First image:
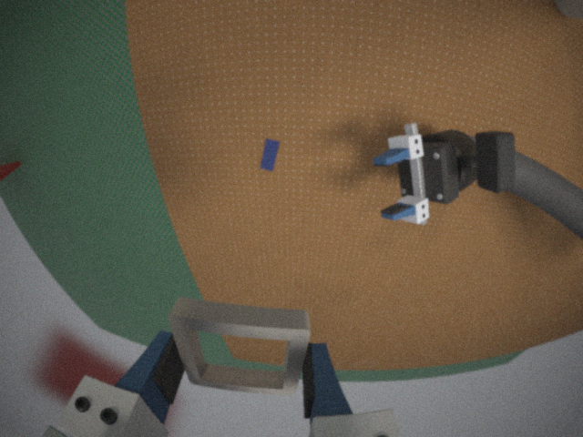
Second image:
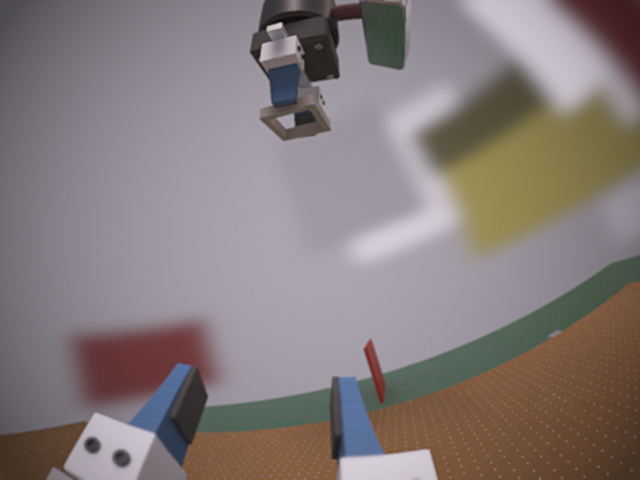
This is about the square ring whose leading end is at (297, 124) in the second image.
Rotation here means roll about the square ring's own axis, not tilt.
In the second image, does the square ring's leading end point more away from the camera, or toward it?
toward
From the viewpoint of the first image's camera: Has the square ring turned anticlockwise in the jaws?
no
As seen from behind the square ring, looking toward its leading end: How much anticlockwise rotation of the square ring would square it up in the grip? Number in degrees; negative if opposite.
4
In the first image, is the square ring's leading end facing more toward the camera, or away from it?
away
